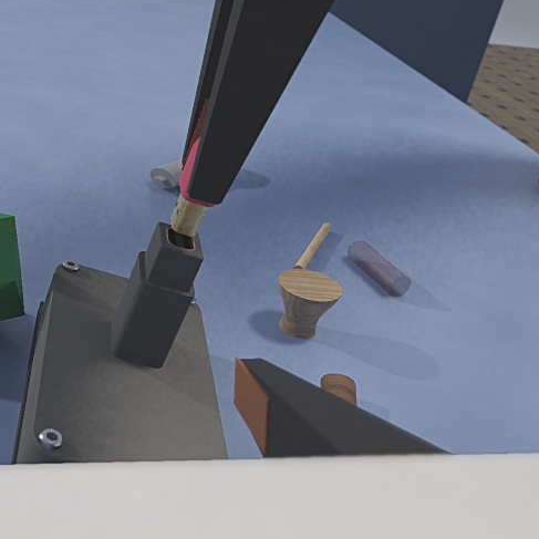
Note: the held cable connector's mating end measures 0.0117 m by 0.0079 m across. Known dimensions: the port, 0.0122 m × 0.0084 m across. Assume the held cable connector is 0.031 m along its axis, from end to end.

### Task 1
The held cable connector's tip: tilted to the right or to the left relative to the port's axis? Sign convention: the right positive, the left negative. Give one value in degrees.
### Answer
0
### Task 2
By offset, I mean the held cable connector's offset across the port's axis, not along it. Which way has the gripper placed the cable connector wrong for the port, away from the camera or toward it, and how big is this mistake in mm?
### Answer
Away from the camera, 5.1 mm.
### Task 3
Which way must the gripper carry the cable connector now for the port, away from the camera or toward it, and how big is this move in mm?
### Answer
Toward the camera, 5.1 mm.
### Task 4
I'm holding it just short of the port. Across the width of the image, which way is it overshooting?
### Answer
To the left.
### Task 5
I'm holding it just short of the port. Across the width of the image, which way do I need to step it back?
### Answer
To the right.
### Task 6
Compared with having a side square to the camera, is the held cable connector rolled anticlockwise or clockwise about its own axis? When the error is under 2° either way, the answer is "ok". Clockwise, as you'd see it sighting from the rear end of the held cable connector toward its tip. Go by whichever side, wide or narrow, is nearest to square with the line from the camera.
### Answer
Anticlockwise
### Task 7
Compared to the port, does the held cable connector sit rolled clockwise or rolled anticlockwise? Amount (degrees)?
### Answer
0°
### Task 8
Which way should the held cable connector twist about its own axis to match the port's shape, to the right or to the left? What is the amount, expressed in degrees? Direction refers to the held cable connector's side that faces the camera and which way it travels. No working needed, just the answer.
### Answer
0°
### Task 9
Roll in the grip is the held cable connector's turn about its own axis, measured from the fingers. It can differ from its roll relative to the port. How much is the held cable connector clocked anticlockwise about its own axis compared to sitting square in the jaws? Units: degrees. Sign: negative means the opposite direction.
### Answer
0
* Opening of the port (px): (180,239)
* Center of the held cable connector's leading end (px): (182,227)
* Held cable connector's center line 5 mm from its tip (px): (188,213)
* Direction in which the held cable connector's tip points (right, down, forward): [-0.30, 0.81, 0.50]
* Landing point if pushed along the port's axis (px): (180,232)
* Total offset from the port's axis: 5.2 mm
